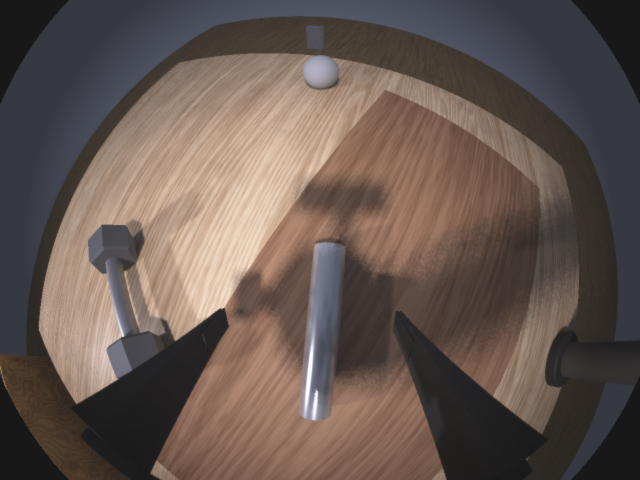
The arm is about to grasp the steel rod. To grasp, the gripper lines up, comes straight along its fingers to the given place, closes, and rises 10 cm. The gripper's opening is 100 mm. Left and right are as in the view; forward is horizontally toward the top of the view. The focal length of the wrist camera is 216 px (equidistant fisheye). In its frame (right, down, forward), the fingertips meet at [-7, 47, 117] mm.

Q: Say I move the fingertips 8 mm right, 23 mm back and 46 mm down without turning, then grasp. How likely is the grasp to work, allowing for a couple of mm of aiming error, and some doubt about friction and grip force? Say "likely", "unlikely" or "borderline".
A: unlikely
